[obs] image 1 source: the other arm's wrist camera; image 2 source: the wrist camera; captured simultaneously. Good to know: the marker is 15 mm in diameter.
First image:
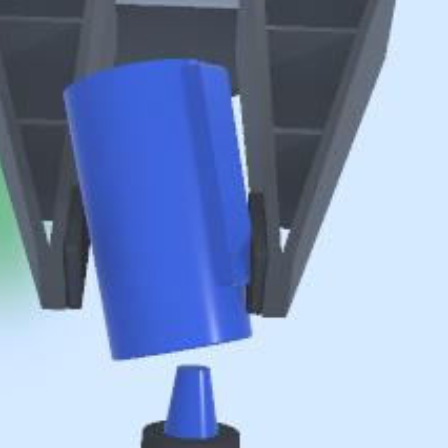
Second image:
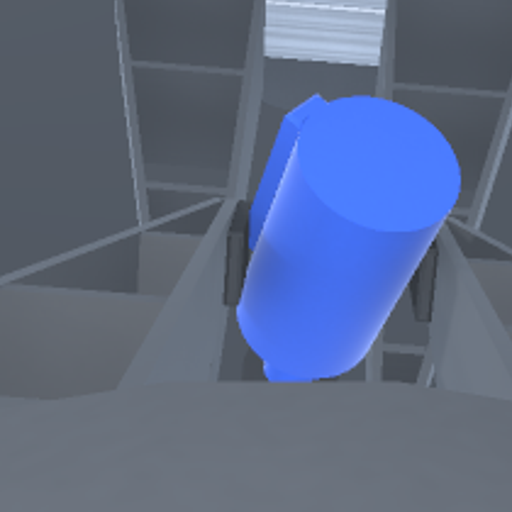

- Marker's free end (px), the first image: (193, 368)
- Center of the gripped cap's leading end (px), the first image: (182, 349)
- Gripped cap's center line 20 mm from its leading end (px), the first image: (156, 197)
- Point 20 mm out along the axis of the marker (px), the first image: (199, 214)
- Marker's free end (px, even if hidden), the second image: (293, 326)
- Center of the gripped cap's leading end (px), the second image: (305, 315)
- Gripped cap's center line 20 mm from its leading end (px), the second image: (345, 232)
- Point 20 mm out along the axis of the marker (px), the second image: (300, 221)
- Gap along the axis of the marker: 2.5 mm
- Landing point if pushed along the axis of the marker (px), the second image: (304, 327)
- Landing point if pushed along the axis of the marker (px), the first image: (181, 367)

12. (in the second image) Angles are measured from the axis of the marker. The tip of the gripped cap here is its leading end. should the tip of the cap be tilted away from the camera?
no

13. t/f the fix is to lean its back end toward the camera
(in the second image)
false

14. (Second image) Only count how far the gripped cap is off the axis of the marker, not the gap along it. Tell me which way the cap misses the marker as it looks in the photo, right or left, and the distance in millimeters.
Right, 1.6 millimeters

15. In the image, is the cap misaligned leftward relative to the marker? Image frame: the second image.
No

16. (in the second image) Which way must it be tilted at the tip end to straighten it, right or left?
right

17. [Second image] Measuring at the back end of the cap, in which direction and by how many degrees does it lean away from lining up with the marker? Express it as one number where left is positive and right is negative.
-12°

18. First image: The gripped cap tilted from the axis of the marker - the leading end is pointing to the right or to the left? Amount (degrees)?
12° right

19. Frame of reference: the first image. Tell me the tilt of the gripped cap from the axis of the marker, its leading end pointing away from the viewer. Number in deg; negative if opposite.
-9

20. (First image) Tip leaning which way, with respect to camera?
Toward the camera.
